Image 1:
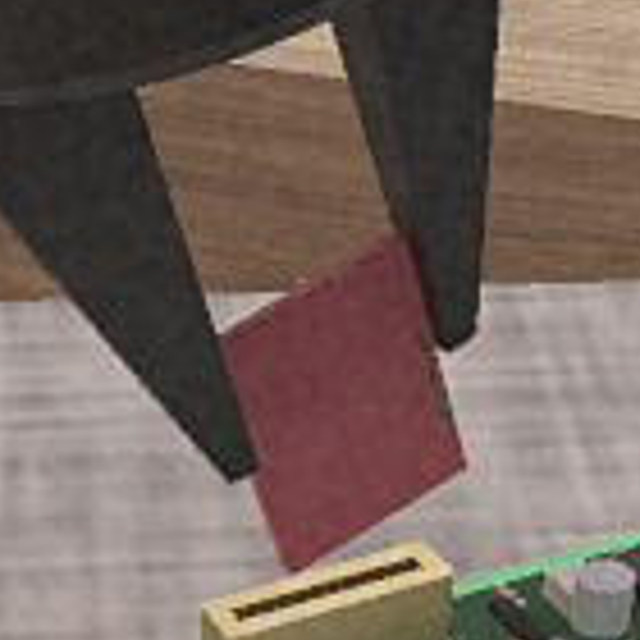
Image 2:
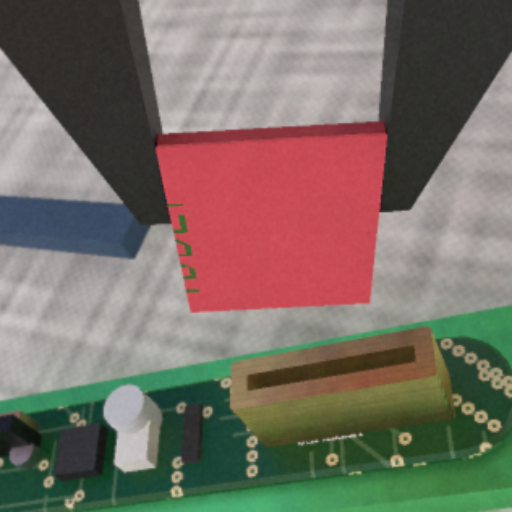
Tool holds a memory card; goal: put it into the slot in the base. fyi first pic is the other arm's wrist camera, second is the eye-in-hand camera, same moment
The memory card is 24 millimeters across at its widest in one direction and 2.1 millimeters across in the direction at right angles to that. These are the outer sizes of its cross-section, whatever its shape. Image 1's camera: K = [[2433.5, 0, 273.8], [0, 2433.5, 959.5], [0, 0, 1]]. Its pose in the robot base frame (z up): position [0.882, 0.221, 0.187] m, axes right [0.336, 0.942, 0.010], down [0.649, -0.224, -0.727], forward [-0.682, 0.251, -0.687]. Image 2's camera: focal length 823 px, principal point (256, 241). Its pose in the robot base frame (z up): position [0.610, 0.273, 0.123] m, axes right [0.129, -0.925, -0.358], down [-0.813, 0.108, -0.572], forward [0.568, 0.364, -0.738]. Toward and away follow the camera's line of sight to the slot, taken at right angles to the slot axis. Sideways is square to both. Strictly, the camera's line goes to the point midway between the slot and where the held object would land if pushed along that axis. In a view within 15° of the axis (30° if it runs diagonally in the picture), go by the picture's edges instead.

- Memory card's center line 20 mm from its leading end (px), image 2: (274, 207)
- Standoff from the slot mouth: 11 mm
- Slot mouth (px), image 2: (328, 368)
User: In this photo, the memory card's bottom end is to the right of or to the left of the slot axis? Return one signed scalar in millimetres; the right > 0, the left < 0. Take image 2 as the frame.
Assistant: -1
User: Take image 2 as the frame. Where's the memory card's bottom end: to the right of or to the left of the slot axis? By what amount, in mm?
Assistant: 1 mm left
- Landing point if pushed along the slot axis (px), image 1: (372, 602)
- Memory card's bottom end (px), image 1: (375, 519)
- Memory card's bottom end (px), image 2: (279, 302)
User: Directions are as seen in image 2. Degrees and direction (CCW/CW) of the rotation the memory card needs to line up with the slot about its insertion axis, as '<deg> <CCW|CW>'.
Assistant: 2 CW
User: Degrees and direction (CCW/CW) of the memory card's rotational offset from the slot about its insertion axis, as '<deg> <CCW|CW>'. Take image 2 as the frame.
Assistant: 2 CCW
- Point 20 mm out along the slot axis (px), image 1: (333, 438)
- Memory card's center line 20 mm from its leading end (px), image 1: (331, 380)
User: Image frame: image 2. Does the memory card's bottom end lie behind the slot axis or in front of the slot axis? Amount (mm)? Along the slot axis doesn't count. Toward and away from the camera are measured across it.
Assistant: 6 mm behind
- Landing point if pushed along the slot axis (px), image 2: (306, 342)
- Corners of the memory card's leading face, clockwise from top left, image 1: (282, 569), (458, 460), (468, 469), (291, 578)
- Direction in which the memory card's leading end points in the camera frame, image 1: [0.27, 0.60, 0.76]
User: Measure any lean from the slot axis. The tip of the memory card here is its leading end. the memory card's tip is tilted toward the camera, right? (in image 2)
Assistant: no
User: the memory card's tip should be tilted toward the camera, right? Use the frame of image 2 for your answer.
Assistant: yes
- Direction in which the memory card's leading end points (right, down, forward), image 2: [0.05, 0.61, 0.79]
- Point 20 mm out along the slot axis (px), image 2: (280, 293)
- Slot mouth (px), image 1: (328, 588)
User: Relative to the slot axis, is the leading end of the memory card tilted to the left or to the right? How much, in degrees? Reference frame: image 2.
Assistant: 16° left
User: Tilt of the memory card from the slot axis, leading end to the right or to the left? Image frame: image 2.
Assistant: Left
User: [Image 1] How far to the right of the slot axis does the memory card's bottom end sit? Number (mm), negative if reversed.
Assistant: 5
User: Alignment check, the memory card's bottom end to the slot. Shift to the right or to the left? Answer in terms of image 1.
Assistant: Left
